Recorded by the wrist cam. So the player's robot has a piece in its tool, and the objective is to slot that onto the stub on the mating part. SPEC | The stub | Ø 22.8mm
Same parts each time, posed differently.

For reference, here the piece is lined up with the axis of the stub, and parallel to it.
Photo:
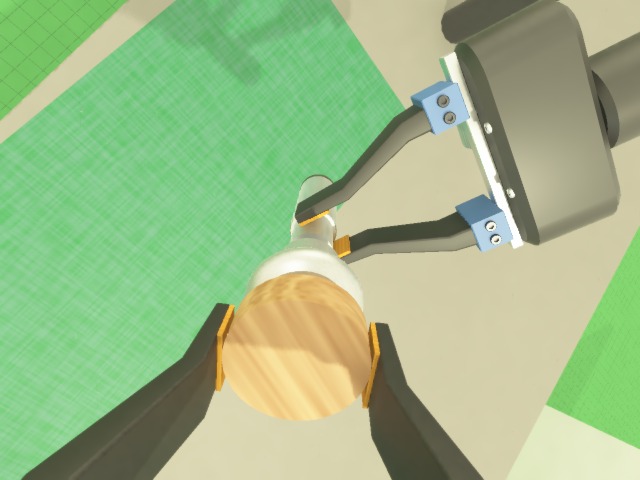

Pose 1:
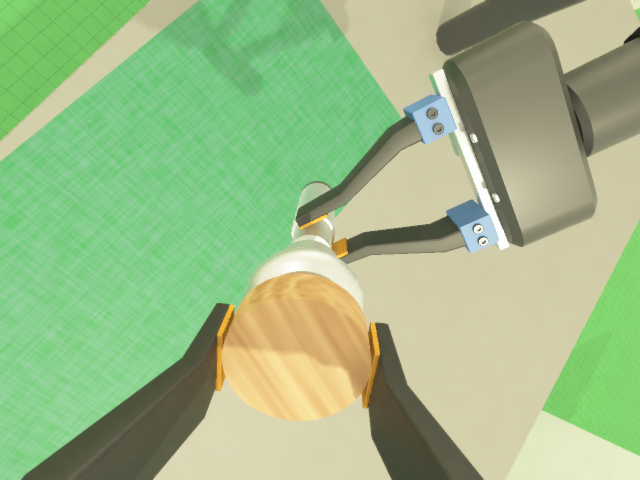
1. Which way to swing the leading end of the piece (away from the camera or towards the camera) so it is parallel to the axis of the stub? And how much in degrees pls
0°

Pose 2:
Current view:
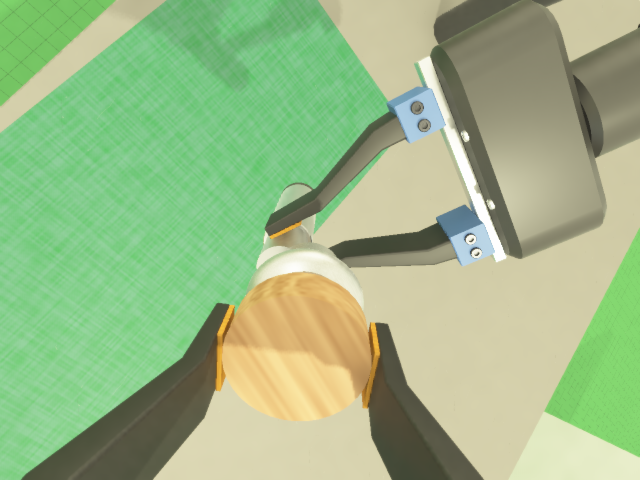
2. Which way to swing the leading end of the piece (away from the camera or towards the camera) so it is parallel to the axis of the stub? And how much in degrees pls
towards, 2°
